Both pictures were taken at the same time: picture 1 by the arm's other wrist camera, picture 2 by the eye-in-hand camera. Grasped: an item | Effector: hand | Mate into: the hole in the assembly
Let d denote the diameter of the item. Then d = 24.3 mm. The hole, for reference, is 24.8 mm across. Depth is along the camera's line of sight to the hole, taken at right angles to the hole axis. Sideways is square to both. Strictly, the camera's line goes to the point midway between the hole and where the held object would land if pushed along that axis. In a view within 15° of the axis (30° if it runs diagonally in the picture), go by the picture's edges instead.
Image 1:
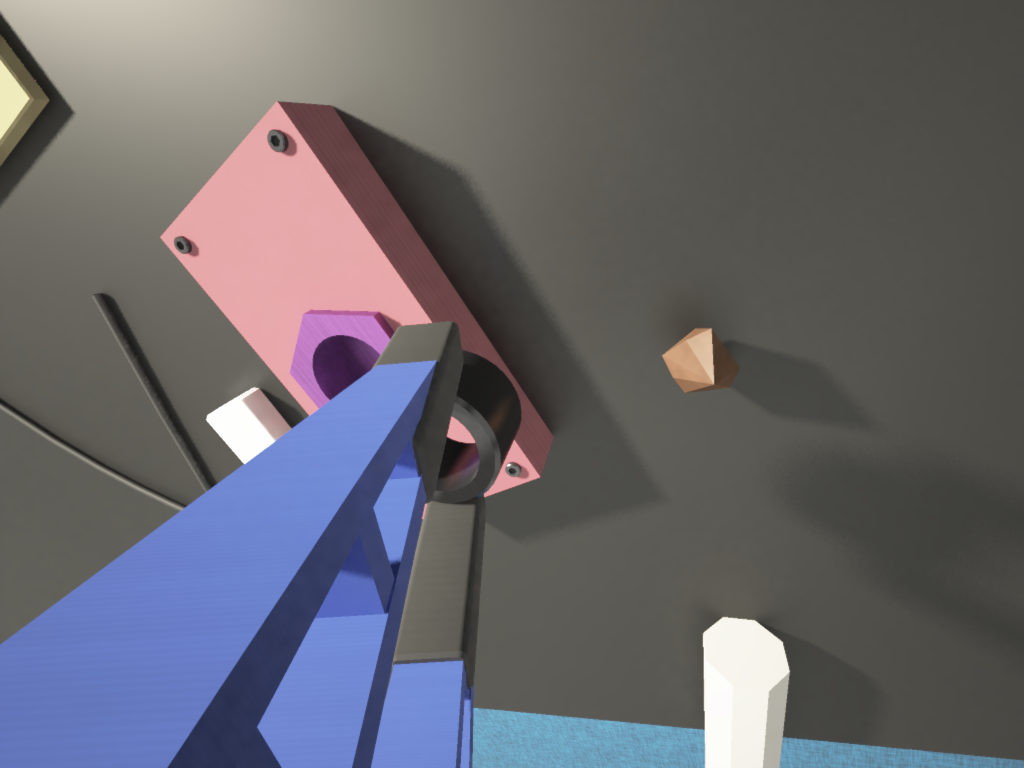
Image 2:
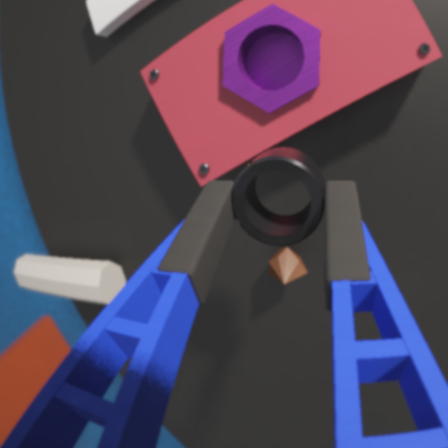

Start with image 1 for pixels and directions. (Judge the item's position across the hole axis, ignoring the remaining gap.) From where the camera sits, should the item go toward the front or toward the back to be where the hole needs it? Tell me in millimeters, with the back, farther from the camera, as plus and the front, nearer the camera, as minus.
+36.7 mm
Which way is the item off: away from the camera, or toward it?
toward
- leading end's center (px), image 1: [461, 406]
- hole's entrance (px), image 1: [352, 377]
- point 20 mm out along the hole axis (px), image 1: [305, 415]
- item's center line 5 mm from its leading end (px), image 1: [452, 419]
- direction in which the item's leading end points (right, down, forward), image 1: [0.26, -0.46, 0.85]
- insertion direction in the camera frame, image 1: [0.26, -0.46, 0.85]
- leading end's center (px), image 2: [284, 187]
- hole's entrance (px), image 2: [270, 57]
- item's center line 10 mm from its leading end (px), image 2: [279, 198]
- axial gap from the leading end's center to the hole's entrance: 23.9 mm
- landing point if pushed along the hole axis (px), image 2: [292, 170]
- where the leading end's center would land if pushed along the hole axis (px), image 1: [496, 356]
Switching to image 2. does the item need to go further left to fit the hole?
yes
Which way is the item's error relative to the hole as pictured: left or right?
Right
